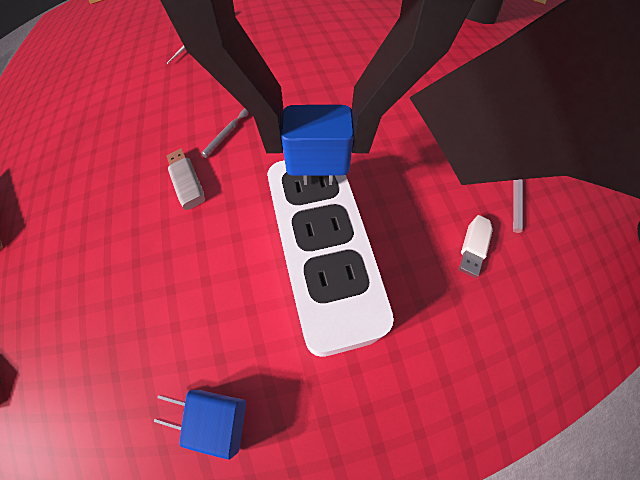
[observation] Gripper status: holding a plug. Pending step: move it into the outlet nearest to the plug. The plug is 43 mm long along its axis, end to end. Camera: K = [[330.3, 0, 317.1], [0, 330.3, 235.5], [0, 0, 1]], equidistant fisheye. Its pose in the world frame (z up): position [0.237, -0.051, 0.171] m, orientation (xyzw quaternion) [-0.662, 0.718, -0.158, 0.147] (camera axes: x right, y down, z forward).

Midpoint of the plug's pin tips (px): (318,180)
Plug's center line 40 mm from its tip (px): (317,125)
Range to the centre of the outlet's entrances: 17.1 cm
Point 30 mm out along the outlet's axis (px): (308,146)
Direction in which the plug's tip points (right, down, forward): [0.01, 0.43, 0.90]
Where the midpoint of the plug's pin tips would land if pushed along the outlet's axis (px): (318,182)
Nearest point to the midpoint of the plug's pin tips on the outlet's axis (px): (310,181)

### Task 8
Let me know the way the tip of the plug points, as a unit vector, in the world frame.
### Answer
[-0.01, 0.00, -1.00]

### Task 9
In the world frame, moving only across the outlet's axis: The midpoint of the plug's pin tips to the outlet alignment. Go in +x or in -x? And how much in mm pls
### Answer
-x, 1 mm

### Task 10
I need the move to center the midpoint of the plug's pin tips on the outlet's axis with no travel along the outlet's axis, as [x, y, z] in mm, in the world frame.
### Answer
[-0.5, 4.1, 0.0]

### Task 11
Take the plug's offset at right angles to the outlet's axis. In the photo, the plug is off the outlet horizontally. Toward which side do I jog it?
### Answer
The left side

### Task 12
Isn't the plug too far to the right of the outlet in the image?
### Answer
Yes

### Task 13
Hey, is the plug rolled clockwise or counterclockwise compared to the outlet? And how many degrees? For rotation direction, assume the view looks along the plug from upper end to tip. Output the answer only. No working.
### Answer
Clockwise, 14.0 degrees

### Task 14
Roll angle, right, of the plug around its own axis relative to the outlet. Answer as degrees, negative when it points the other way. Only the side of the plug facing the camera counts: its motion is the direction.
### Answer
-14.0

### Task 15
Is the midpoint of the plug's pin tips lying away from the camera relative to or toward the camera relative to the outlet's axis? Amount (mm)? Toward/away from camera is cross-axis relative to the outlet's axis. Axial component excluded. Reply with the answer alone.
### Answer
Away, 1 mm

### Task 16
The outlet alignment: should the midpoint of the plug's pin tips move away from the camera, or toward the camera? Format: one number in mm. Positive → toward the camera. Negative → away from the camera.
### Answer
1
